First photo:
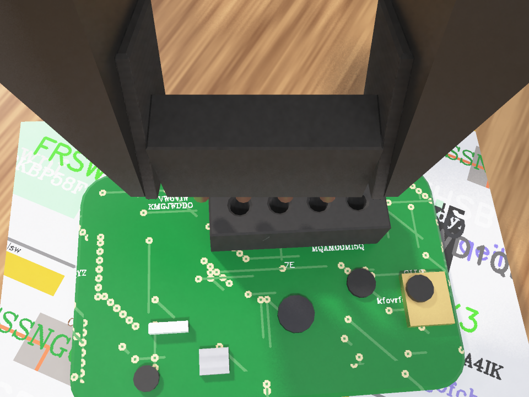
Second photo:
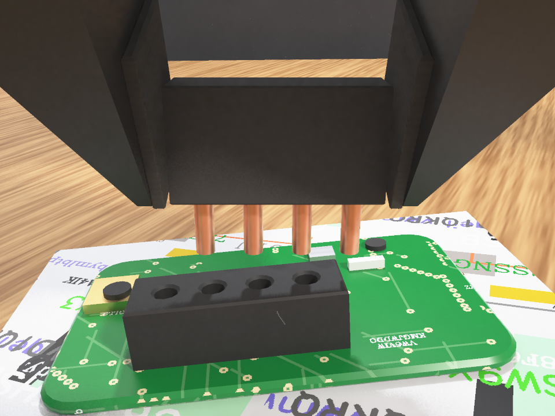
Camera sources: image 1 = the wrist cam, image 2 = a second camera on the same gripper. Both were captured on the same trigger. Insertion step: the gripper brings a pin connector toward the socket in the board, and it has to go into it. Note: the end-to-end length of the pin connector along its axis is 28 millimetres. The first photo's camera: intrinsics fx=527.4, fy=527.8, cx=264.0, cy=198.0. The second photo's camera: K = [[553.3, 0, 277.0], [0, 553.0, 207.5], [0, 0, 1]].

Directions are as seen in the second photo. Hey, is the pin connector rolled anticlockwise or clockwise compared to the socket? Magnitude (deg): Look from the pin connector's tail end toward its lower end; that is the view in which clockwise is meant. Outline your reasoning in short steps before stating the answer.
Across its lower end, its midline runs from (197, 251) to (357, 251)
Matched to the socket, that would run from (196, 253) to (356, 248)
So it's rolled about 4° clockwise
Answer: clockwise, 4 deg
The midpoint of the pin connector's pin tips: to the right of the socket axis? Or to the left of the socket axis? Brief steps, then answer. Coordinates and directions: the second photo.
Lower end at (277, 251), socket at (236, 284)
Gap along the axis ≈ 5.4 mm
Pushed straight in, it lands at (279, 279)
Its miss has a component of 43.8 px to the right
Scale that way ≈ 5.87 px/mm
Offset = 43.8 / 5.87 = 7.5 mm
Answer: right
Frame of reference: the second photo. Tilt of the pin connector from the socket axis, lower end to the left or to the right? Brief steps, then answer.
Lower end at (277, 251)
20 mm back along its center line: (277, 133)
If it were straight, that would be at (268, 134)
The difference has a component of 9.5 px to the right
At about 6.47 px/mm, that's 9.5 / 6.47 = 1.5 mm
Its tail end leans asin(1.5 / 20) = 4° that way, so its lower end points to the left
Answer: left
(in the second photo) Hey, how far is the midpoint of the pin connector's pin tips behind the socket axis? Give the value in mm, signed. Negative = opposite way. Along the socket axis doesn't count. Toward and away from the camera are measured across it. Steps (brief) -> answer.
The second photo: lower end at (277, 251), socket at (236, 284)
The first photo: lower end at (264, 195), socket at (299, 202)
Let g be the gap along the axis, d the offset away from the second photo's camera, and s the offset to the right in the second photo
s ≈ 7.5 mm
In the second photo it looks 4.7 mm out along the axis: 0.88 g + 0.48 d - 0.02 s = 4.7
In the first photo it looks -0.9 mm out along the axis: 0.39 g - 0.84 d - 0.38 s = -0.9
Solving: g = 5.4 mm, d = 0.2 mm
Answer: +0.2
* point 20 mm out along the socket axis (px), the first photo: (315, 158)
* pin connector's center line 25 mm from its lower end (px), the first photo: (264, 130)
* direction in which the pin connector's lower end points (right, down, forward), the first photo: [0.00, 0.37, 0.93]
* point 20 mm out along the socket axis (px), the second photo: (223, 172)
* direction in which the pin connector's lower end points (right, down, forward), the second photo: [0.00, 0.93, 0.36]
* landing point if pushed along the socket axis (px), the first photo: (262, 205)
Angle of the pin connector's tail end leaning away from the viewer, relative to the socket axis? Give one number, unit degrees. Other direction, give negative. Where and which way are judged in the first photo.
-1
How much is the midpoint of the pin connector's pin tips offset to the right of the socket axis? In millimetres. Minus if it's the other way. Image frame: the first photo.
-7.0
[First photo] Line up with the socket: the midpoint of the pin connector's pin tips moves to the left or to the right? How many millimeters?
right, 7.0 mm
